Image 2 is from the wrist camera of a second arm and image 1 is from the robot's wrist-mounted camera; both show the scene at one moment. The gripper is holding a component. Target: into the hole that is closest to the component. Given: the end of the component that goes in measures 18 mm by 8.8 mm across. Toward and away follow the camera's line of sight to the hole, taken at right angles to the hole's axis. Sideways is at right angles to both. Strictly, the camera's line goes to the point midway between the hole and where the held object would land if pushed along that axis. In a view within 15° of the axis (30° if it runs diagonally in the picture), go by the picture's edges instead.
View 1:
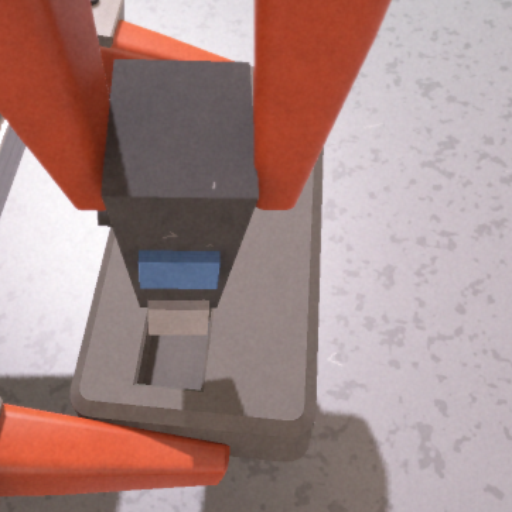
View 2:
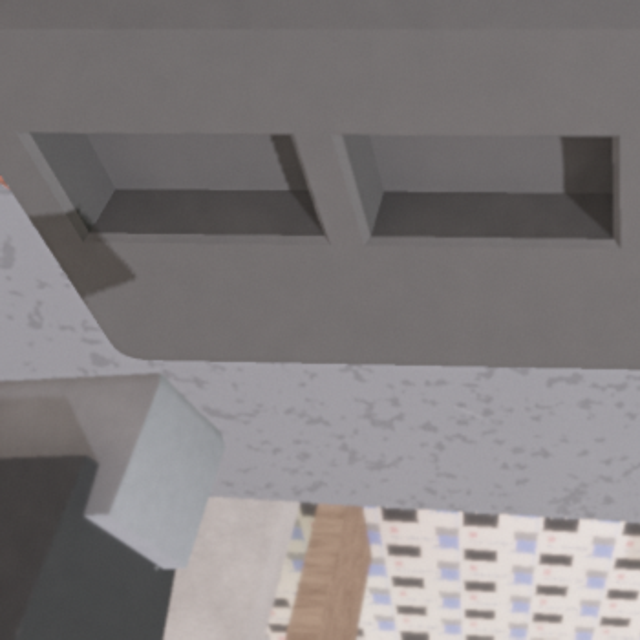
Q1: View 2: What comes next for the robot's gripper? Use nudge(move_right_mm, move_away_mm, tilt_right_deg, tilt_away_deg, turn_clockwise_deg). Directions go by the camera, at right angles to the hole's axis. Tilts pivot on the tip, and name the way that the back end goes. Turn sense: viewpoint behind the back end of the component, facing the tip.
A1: nudge(-0.4, -2.2, -3, -4, 8)

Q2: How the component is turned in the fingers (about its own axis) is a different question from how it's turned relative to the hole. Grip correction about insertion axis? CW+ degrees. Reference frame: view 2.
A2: +2.4°

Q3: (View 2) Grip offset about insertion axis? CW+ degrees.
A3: -2.4°

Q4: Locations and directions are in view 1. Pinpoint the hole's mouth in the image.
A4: (177, 332)

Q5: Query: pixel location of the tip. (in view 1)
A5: (178, 285)

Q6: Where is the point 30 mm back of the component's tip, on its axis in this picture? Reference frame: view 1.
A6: (180, 168)

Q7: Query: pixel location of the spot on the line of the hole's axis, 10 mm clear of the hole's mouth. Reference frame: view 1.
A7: (172, 305)

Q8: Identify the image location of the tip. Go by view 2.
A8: (75, 409)

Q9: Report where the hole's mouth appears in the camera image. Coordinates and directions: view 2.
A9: (181, 191)

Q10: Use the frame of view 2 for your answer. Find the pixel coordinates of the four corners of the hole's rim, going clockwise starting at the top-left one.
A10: (25, 137), (288, 139), (322, 240), (86, 237)

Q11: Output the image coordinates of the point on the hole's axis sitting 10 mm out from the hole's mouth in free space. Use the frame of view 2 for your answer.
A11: (131, 287)

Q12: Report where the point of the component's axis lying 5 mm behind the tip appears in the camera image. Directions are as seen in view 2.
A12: (43, 481)

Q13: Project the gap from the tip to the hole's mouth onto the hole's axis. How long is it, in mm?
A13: 19.0 mm

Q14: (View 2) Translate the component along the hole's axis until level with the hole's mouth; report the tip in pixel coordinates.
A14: (178, 208)

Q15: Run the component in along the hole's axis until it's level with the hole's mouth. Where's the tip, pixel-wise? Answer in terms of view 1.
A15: (187, 337)
